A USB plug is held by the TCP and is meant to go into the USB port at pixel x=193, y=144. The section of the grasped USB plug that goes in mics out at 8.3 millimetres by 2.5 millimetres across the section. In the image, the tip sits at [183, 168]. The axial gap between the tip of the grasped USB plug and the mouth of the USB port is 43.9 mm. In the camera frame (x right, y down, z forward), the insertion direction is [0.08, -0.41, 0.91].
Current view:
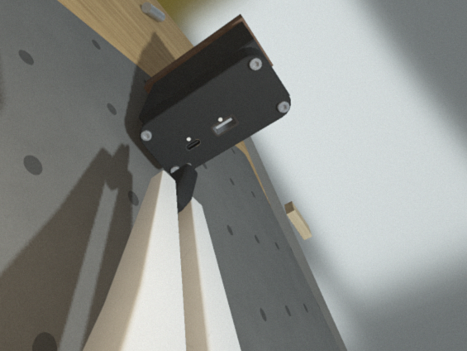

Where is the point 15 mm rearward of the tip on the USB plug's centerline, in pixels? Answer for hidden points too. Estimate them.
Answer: [177, 187]
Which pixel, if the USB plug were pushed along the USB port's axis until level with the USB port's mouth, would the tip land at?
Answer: [188, 126]
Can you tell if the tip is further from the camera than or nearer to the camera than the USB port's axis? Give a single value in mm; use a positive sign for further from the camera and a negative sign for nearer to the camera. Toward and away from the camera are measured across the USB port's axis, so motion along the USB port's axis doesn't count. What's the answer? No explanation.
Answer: -11.0
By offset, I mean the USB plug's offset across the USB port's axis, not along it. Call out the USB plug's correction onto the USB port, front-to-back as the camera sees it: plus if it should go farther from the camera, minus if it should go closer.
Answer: +11.0 mm
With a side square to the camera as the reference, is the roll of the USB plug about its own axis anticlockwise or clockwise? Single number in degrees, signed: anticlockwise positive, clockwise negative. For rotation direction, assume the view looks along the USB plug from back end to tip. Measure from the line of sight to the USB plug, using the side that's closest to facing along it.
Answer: -35
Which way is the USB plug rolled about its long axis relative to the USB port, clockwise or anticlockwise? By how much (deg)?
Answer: Anticlockwise, 4°
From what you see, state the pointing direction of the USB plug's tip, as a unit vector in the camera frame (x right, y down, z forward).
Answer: [0.18, -0.37, 0.91]
